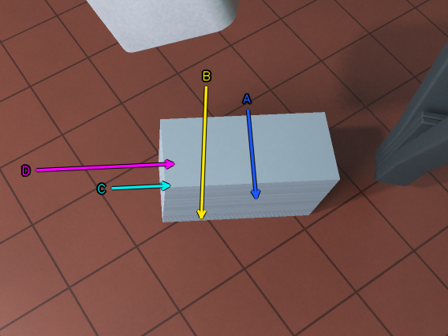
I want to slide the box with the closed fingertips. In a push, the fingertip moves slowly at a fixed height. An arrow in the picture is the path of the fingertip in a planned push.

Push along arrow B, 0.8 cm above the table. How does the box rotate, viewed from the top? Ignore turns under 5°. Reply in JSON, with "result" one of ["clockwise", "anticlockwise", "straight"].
{"result": "anticlockwise"}

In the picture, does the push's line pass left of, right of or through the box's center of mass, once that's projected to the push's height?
Left of it

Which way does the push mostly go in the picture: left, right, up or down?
down

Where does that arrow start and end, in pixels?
From (206, 87) to (201, 217)
